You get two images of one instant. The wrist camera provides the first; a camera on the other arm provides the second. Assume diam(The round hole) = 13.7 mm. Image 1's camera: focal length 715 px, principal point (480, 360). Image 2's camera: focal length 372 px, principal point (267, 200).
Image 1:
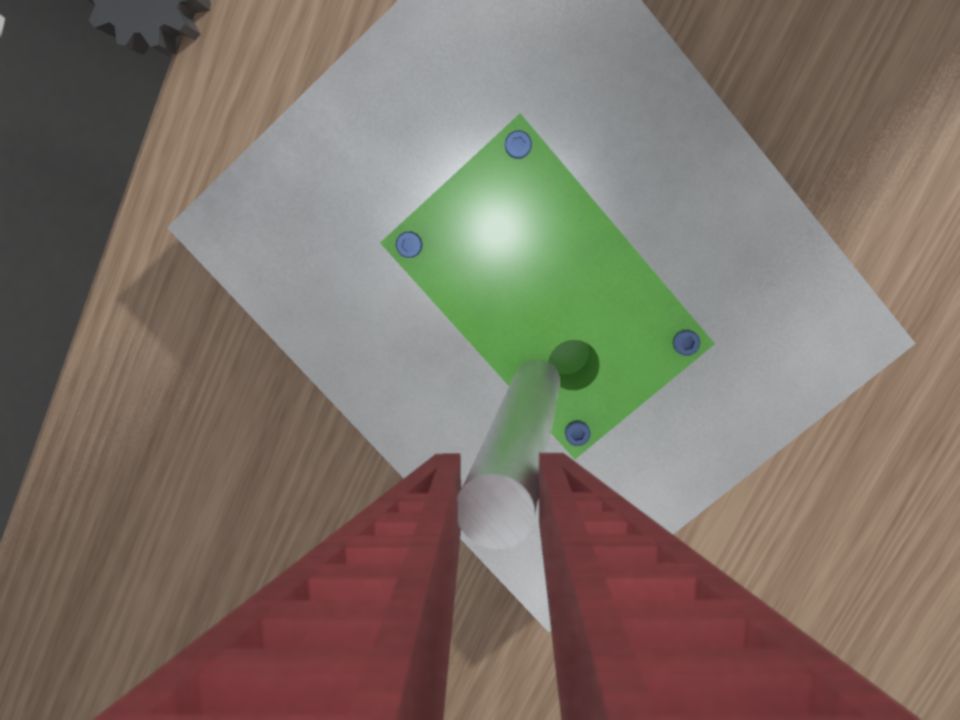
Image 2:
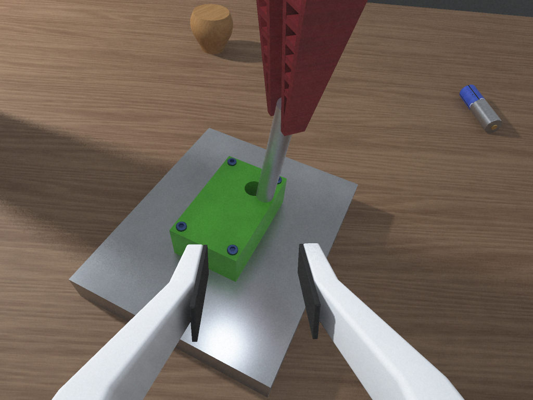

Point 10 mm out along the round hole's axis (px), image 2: (254, 178)
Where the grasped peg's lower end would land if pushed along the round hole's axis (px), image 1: (536, 379)
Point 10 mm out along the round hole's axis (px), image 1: (577, 372)
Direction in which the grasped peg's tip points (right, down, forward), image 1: [0.15, -0.21, 0.97]
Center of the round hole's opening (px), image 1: (573, 365)
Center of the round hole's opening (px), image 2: (254, 188)

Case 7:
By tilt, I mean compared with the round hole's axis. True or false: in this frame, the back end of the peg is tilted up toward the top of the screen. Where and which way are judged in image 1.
False
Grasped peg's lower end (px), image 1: (537, 381)

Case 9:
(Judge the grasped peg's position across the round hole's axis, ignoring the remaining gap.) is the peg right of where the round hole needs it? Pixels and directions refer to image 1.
no

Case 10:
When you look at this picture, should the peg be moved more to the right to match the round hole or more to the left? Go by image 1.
right
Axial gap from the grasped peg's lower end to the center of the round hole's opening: 1.9 mm

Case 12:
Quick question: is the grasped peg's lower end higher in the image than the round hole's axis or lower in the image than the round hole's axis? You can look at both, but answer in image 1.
Lower

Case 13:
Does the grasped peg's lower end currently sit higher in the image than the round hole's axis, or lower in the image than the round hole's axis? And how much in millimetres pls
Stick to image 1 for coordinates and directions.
Lower, 3.9 mm
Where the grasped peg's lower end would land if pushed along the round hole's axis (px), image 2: (264, 197)
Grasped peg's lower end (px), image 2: (264, 195)
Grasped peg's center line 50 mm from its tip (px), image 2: (277, 147)

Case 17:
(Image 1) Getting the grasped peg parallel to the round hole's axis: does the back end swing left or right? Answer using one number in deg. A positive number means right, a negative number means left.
7

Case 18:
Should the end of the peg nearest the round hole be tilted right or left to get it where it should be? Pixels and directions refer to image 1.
left
